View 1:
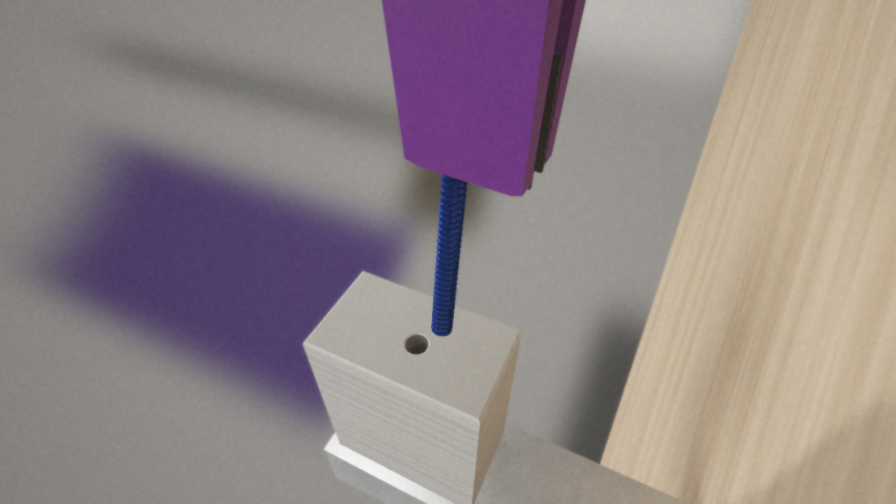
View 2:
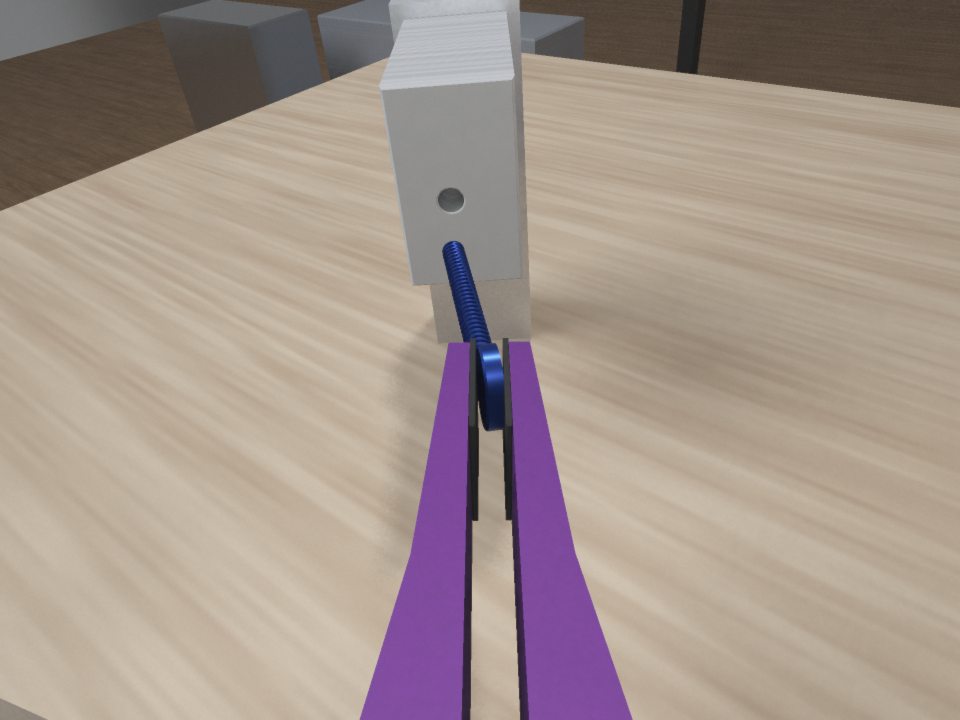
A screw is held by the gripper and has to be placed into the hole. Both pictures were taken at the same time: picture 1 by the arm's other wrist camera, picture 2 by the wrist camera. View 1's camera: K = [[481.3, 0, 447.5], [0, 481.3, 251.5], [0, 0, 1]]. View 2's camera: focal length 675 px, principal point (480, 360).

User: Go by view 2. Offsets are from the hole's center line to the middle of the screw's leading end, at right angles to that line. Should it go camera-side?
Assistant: Yes.

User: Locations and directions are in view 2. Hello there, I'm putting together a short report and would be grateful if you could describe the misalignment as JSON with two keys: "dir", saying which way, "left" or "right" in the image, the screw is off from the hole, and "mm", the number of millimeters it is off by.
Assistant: {"dir": "right", "mm": 1}

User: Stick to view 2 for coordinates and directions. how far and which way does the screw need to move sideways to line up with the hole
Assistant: 1 mm left

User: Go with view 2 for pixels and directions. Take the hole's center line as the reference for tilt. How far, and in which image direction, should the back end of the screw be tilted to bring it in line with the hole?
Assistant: 9° to the left

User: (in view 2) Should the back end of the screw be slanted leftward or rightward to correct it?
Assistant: It should be slanted leftward.

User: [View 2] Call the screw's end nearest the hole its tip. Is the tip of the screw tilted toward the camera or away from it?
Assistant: away

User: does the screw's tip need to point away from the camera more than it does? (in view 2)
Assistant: no
